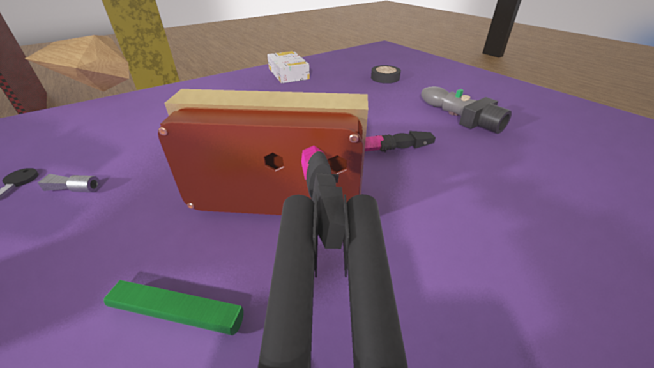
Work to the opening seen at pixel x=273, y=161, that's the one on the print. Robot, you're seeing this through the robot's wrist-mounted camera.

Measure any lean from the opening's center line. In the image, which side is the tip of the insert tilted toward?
Left
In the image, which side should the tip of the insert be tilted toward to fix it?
Right
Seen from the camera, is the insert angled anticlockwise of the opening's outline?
No
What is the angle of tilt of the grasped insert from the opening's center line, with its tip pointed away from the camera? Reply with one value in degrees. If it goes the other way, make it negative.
14
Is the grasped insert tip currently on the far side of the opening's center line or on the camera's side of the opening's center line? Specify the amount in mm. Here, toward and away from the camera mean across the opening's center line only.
Camera's side, 20.3 mm
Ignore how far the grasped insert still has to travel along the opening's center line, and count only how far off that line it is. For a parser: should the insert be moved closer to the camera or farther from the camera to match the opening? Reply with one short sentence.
It should be moved farther from the camera.
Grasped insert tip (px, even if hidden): (312, 156)
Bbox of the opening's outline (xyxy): [264, 153, 283, 170]
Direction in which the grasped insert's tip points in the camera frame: [-0.15, -0.46, 0.88]
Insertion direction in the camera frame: [0.08, -0.61, 0.78]
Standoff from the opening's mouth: 12.1 mm
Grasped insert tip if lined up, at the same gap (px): (269, 173)
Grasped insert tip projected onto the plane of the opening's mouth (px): (314, 144)
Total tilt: 17°
